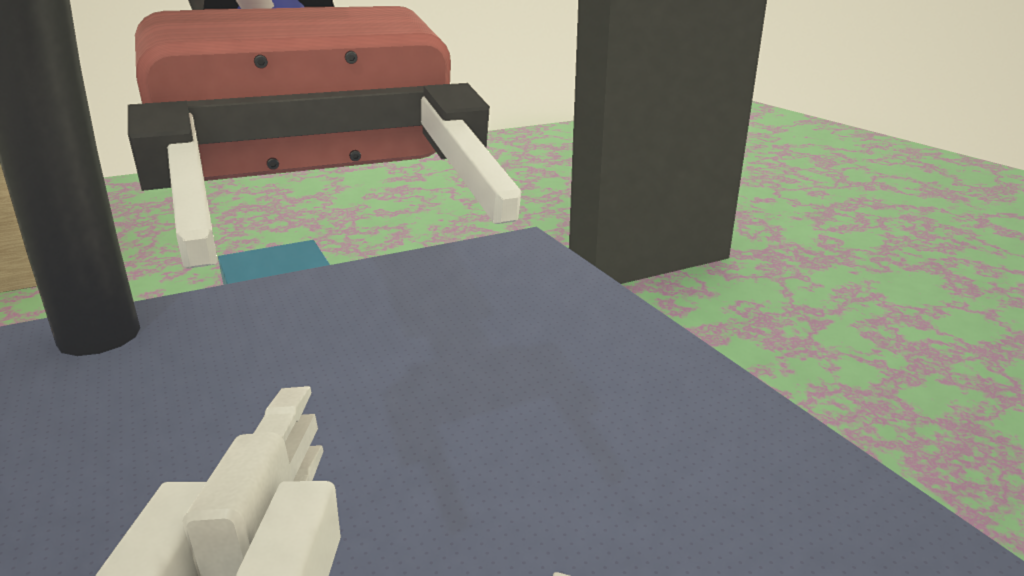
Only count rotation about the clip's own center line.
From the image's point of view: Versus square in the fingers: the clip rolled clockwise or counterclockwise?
Counterclockwise
